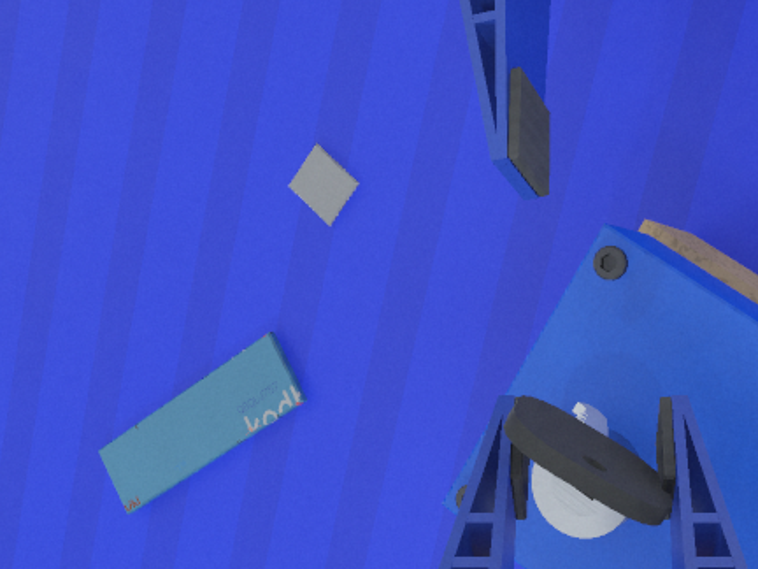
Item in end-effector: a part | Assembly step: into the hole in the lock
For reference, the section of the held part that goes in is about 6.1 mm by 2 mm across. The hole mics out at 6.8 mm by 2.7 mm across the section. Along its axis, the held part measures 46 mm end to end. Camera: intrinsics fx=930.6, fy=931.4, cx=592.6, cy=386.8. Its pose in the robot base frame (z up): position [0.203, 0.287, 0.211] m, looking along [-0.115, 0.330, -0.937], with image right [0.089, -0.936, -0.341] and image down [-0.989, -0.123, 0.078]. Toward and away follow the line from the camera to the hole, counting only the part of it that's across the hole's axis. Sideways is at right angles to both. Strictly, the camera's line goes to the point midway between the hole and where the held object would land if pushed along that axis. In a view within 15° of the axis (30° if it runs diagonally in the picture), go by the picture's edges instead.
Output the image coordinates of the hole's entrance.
[581, 484]

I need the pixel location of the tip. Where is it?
[589, 411]

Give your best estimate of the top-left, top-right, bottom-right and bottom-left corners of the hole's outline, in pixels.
[570, 468], [599, 489], [592, 501], [563, 479]

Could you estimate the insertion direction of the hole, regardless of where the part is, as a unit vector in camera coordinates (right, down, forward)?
[0.34, -0.08, 0.94]

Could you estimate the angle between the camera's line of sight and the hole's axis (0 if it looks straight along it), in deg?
23 degrees

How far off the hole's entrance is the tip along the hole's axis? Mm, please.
1.2 mm

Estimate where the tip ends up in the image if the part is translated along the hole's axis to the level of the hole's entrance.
[592, 410]

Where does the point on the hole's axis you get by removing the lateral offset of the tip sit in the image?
[579, 485]

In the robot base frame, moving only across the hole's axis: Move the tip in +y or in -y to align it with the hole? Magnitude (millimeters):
+y, 0.7 mm

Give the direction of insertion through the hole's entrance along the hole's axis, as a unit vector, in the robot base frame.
[0.00, 0.00, -1.00]

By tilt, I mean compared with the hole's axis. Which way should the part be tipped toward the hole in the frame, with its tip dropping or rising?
dropping

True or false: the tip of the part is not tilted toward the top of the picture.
False

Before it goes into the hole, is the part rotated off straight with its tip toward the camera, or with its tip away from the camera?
It's rotated with its tip away from the camera.

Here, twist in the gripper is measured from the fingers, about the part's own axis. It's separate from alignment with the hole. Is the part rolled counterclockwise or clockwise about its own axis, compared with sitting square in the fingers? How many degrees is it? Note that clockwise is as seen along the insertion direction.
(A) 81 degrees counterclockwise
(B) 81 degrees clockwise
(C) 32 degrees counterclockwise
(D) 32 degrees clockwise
D

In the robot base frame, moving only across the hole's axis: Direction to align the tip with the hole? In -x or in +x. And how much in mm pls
-x, 13.9 mm

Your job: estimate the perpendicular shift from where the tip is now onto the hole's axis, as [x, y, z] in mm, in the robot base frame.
[-13.9, 0.7, 0.0]

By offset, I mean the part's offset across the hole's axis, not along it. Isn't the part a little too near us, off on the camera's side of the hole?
Yes

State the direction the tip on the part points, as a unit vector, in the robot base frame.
[0.07, 0.35, -0.94]

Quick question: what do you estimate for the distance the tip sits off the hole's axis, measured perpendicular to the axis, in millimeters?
13.9 mm
